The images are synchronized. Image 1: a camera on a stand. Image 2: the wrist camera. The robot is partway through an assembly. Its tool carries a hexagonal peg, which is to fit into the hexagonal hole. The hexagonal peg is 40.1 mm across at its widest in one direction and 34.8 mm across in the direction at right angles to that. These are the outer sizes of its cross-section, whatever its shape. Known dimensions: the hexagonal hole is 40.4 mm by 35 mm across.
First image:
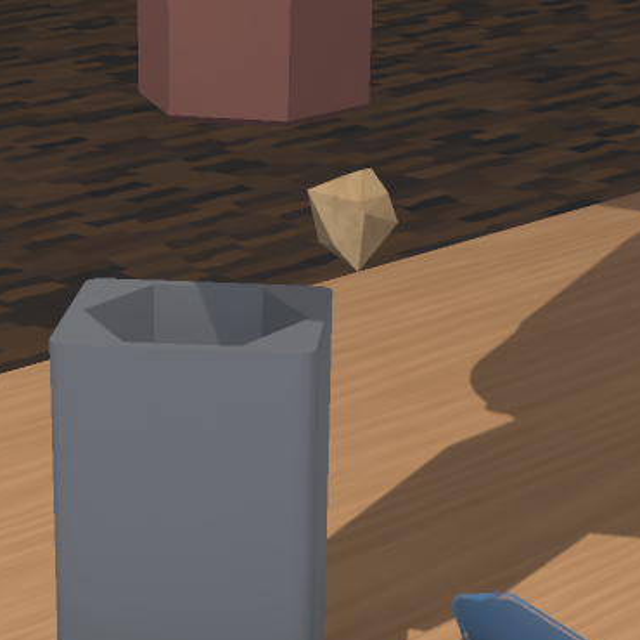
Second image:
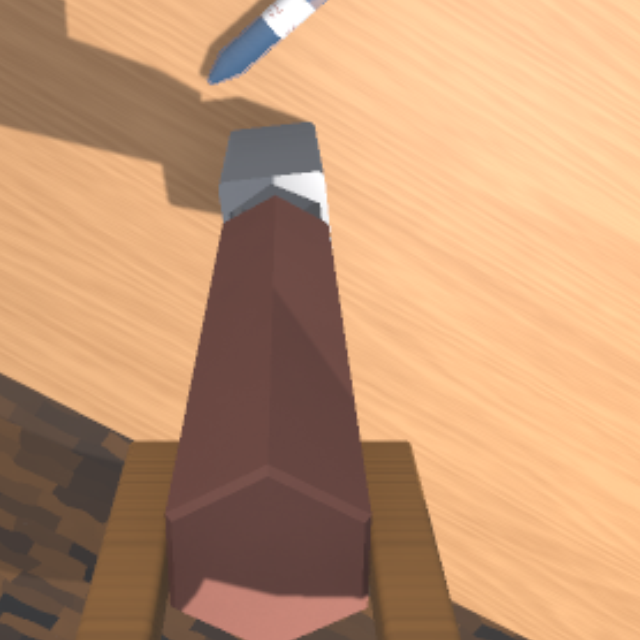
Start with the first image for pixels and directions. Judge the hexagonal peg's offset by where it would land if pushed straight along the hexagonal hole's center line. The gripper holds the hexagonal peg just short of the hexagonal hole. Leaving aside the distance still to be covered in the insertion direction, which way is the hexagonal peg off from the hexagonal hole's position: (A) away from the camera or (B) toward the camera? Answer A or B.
B
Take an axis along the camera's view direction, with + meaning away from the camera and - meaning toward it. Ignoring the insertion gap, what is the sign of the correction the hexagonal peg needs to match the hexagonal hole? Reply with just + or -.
+
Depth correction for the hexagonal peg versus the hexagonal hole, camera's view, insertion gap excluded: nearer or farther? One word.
farther
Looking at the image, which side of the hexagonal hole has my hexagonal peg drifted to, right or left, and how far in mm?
Right, 9.7 mm
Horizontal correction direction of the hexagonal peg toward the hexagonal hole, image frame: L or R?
L
